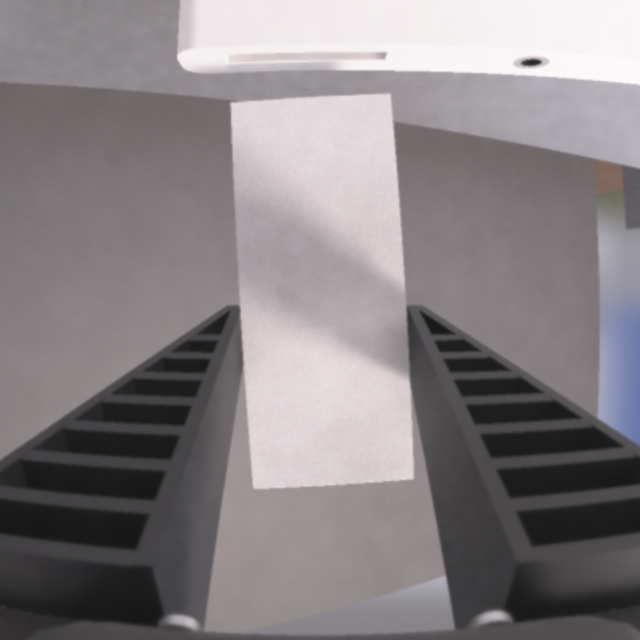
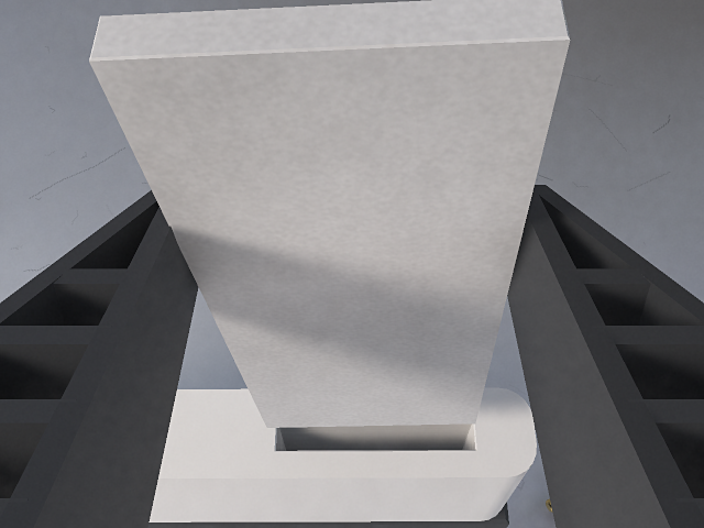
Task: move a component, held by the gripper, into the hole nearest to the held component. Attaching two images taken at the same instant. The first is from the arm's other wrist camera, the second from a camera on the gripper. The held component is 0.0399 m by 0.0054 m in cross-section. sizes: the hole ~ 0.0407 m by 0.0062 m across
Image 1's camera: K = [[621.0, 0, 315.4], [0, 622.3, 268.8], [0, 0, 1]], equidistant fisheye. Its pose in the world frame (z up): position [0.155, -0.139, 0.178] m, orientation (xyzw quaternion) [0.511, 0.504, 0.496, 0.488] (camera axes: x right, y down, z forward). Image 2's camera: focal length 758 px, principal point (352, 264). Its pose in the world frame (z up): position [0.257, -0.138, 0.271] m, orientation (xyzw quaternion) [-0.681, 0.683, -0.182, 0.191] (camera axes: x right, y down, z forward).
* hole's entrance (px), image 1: (305, 57)
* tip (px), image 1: (310, 100)
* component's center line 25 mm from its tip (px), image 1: (316, 197)
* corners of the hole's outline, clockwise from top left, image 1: (225, 55), (386, 52), (383, 61), (228, 63)
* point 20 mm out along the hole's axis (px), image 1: (306, 131)
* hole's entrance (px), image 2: (375, 435)
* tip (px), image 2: (370, 412)
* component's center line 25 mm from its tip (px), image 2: (364, 361)
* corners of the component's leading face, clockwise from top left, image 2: (268, 401), (473, 397), (475, 424), (267, 428)
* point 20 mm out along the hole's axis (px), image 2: (376, 400)
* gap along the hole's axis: 11.5 mm
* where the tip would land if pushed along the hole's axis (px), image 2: (370, 431)
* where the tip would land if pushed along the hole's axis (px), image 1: (310, 58)
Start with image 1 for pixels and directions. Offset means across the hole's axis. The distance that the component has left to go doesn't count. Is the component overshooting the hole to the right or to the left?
right
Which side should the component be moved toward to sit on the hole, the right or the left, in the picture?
left
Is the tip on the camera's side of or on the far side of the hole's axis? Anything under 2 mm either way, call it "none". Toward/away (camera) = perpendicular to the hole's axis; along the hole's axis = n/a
none
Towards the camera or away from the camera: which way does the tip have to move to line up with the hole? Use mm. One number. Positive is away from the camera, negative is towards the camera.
-0.7
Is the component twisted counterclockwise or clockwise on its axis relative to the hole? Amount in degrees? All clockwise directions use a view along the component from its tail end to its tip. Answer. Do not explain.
0.0°
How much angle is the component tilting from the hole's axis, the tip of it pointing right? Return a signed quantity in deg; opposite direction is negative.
-2.6
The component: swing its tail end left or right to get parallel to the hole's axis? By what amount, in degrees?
2.6° left
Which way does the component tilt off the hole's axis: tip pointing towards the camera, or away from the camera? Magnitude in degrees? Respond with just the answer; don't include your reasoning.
0.0°
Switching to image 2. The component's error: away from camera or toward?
Away from the camera.
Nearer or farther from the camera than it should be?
farther
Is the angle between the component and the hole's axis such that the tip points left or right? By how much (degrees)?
2.6° right
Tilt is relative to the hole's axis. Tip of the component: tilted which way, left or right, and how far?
2.6° to the right
